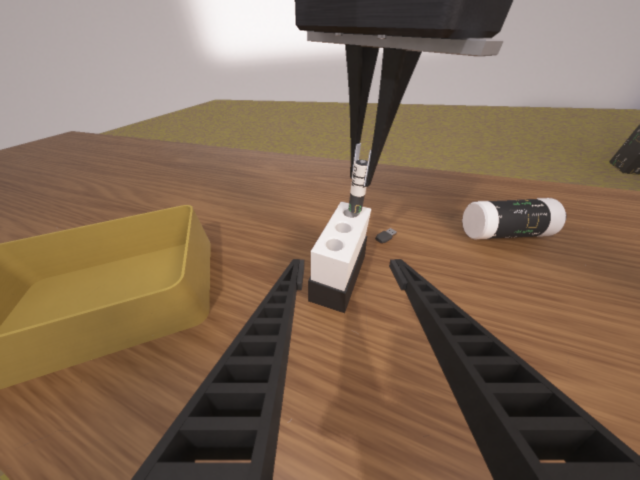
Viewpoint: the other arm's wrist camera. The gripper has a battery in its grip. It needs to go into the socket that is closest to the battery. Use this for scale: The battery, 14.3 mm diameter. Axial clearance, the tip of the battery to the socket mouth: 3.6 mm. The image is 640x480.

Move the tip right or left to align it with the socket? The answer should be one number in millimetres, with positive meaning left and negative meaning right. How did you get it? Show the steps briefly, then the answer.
Tip at (355, 209), socket at (350, 212)
Gap along the axis ≈ 3.6 mm
Pushed straight in, it lands at (354, 212)
Its miss has a component of 3.6 px right
Scale that way ≈ 0.97 px/mm
Offset = 3.6 / 0.97 = 3.7 mm
=> 3.7
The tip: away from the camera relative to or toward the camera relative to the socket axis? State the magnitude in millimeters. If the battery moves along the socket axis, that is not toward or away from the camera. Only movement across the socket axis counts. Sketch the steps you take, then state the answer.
Tip at (355, 209), socket at (350, 212)
Gap along the axis ≈ 3.6 mm
Pushed straight in, it lands at (354, 212)
Its miss has a component of 0.6 px away from the camera
Scale that way ≈ 0.56 px/mm
Offset = 0.6 / 0.56 = 1.1 mm
=> away, 1.1 mm
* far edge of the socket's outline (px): (351, 207)
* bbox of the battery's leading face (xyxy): [348, 205, 362, 213]
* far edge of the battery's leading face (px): (355, 205)
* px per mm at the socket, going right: 1.0
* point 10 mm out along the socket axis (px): (352, 204)
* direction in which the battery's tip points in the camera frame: [-0.03, 0.73, 0.68]
